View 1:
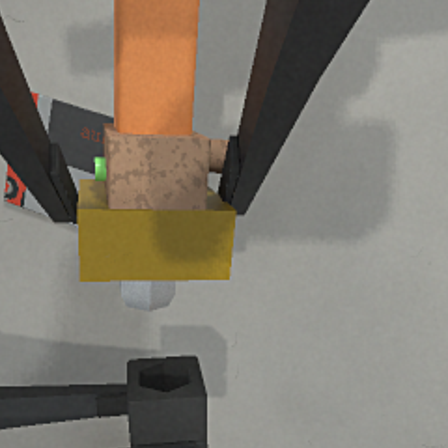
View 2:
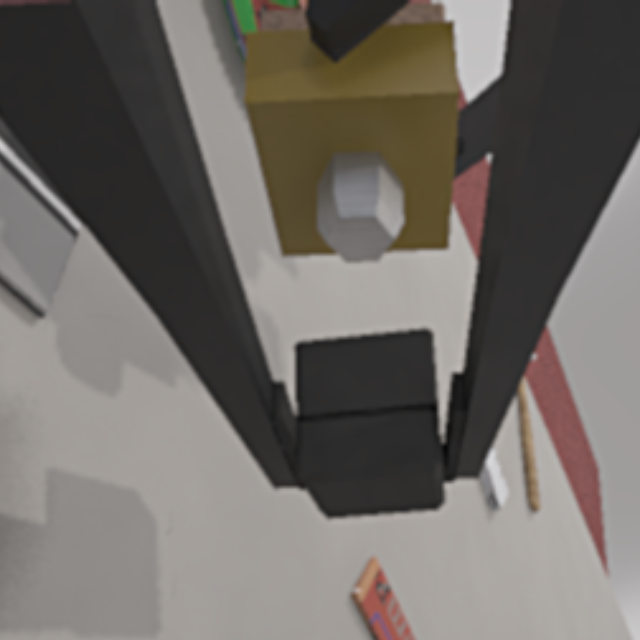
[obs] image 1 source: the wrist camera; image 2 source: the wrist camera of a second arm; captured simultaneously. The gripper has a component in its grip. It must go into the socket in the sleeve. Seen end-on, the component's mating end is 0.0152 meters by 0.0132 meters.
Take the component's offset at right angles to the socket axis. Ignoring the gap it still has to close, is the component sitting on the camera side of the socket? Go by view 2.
Yes
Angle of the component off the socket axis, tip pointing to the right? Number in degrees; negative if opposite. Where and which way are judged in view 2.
-1
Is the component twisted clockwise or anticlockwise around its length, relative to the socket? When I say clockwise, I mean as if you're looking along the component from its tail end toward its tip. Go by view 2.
anticlockwise
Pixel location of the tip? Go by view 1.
(146, 301)
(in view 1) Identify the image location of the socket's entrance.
(164, 376)
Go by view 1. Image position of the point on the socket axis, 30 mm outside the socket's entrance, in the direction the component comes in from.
(159, 271)
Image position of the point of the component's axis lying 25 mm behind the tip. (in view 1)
(149, 203)
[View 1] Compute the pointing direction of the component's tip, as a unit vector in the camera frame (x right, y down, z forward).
[-0.04, 0.91, 0.41]
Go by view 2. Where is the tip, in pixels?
(360, 240)
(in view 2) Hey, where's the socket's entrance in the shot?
(370, 366)
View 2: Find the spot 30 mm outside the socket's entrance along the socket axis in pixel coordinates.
(363, 216)
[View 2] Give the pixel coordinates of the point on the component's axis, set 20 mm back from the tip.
(358, 150)
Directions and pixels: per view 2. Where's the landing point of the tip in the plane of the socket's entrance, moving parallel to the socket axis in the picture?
(365, 355)
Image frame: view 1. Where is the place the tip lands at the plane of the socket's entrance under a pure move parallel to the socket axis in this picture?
(150, 377)
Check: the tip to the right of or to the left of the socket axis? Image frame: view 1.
left
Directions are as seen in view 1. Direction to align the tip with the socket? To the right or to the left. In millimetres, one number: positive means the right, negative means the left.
3.7
